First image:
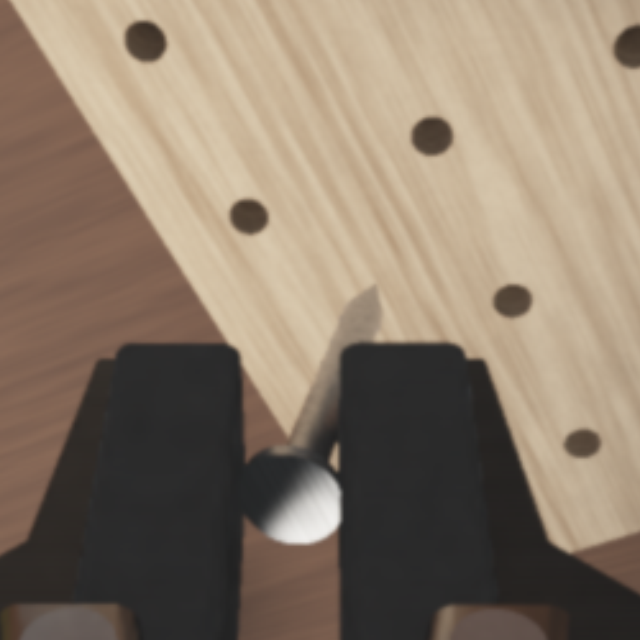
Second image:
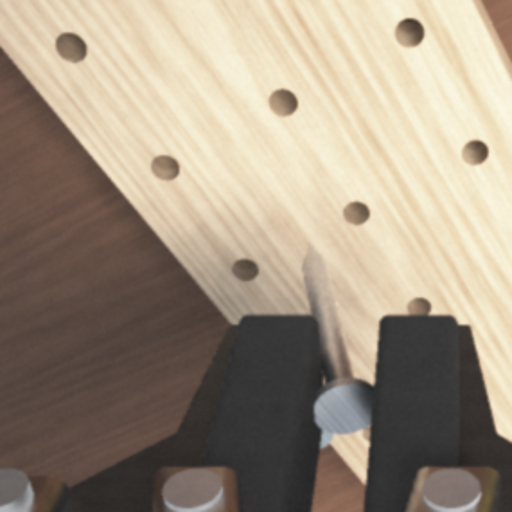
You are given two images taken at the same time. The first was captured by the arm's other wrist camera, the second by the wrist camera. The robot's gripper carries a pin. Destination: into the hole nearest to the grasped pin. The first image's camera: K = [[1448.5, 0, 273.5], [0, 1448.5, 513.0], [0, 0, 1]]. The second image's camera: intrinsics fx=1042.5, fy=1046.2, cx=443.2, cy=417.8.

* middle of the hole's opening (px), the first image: (432, 136)
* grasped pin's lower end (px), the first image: (374, 286)
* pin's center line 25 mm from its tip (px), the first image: (300, 472)
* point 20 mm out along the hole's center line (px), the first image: (428, 243)
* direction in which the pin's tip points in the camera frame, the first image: [0.24, -0.58, 0.78]
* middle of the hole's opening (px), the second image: (283, 102)
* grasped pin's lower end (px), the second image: (309, 244)
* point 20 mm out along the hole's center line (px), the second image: (277, 173)
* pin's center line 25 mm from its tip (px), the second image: (342, 389)
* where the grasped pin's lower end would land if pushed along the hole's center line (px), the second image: (314, 121)
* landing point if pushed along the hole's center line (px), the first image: (390, 106)
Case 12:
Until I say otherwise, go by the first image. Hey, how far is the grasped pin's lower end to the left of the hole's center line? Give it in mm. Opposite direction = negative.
4.0
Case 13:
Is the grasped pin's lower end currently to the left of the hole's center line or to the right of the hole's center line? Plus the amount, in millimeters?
left, 4.0 mm
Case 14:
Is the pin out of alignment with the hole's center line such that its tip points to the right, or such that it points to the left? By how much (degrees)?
right, 8.2°
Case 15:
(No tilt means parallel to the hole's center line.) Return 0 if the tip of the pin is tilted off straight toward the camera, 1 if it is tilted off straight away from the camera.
1
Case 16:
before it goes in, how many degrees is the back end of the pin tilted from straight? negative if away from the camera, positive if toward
+3.2°
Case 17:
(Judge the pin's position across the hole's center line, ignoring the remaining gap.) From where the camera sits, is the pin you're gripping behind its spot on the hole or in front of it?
In front
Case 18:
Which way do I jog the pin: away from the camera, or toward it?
away
